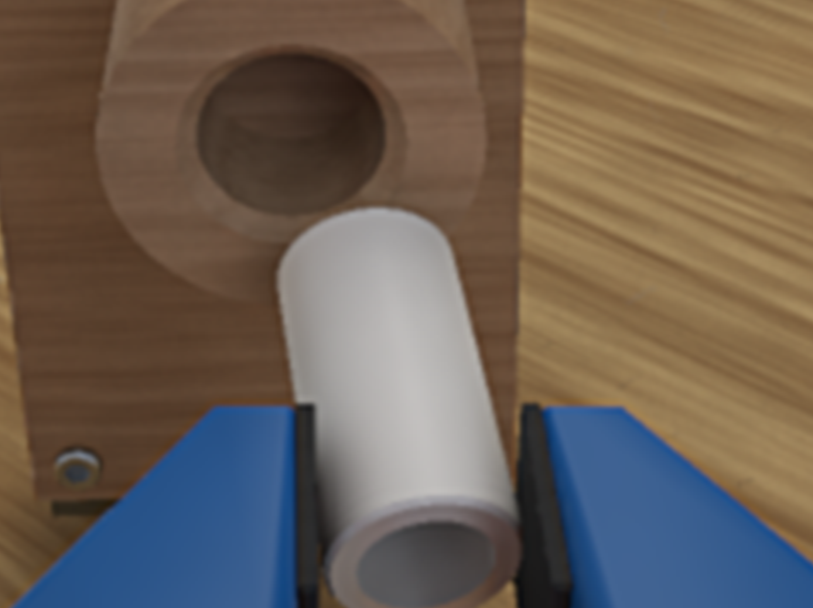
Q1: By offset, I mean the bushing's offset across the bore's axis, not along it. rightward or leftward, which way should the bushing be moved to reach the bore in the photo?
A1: leftward
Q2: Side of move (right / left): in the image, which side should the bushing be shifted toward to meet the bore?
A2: Left
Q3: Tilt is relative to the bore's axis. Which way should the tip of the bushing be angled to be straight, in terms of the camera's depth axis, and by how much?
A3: Away from the camera, 10°
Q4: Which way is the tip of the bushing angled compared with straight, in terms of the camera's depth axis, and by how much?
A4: Toward the camera, 10°
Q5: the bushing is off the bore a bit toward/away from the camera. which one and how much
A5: away, 9 mm
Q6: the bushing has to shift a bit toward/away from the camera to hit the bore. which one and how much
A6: toward, 9 mm
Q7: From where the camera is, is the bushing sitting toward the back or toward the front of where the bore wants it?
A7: back
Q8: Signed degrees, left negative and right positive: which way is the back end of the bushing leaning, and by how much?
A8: +6°
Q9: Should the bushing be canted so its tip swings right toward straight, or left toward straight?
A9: Right
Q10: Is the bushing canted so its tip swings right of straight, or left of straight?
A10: Left
